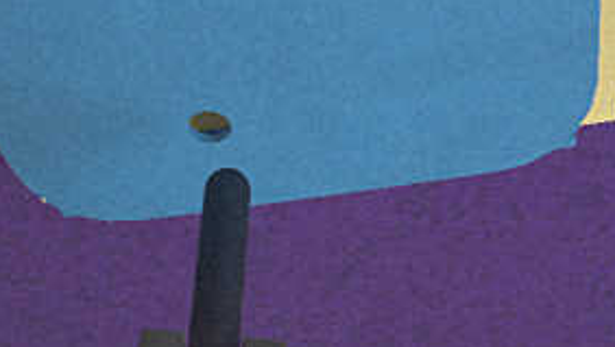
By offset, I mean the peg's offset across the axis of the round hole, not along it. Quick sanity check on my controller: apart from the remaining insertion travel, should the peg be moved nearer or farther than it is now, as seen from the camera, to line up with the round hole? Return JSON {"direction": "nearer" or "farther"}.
{"direction": "farther"}

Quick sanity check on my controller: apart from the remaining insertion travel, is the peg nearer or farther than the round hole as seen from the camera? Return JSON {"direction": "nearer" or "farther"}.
{"direction": "nearer"}

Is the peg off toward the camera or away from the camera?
toward the camera

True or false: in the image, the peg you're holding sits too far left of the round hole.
False

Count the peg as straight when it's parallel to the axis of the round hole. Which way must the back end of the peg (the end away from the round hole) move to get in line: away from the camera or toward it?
Toward it

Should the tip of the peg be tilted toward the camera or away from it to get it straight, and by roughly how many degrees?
Away from the camera, 2.7°

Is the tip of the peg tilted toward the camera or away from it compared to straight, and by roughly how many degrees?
Toward the camera, 2.7°
